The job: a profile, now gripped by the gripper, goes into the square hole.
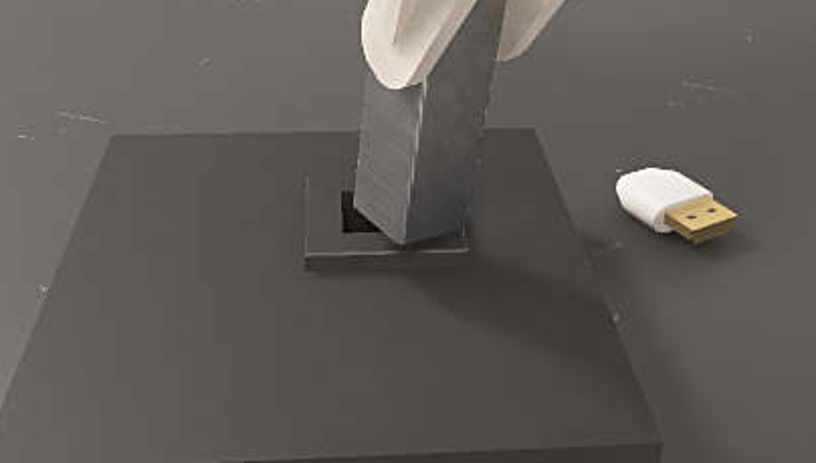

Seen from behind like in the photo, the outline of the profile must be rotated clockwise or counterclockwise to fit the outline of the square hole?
clockwise

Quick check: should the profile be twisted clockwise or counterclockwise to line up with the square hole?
clockwise

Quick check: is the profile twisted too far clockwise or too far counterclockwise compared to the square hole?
counterclockwise

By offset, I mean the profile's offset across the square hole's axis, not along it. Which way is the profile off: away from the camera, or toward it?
toward

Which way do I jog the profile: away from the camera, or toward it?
away

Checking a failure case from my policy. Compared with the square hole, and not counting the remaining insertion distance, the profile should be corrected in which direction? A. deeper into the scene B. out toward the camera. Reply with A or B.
A

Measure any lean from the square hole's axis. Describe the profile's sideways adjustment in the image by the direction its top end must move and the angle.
Left, 6°

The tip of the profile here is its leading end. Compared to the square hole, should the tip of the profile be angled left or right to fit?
Right.

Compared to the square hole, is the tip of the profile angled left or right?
Left.

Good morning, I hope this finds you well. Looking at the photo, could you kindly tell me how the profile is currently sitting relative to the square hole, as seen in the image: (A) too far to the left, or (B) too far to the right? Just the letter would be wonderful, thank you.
B
